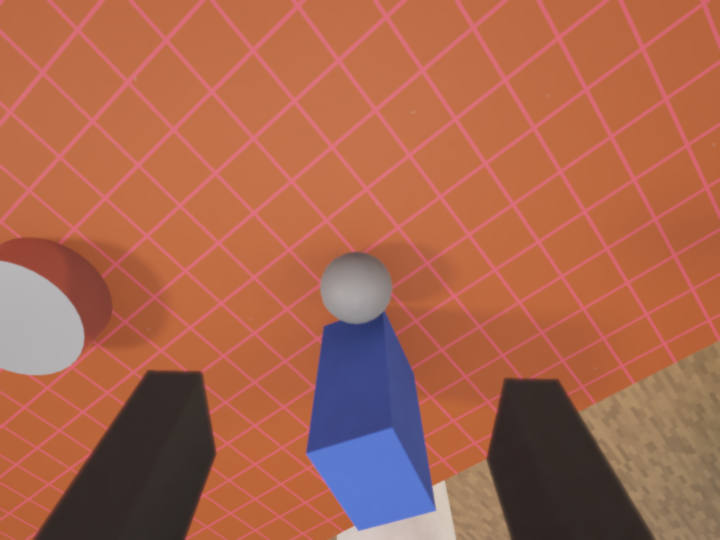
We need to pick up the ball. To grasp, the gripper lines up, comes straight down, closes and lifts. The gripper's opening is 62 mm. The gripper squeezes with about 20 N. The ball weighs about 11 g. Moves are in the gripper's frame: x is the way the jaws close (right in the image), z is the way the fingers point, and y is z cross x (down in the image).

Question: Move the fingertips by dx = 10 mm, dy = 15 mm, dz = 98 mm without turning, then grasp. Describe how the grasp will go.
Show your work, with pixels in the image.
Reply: Open fingertips: (307, 272) and (449, 275)
Their height above the table: 18 mm
Way in: clear.
The fingers overlap it by 14 mm from their tips.
Width at the pads: 31 mm
Once gripped, the pads press on it about 10° from head-on.
Weight: about 11 g
Center of mass: (356, 287), 6 mm horizontally from the middle of where it's gripped
The pads can hold that.
Answer: It's held firmly, and lifts cleanly.
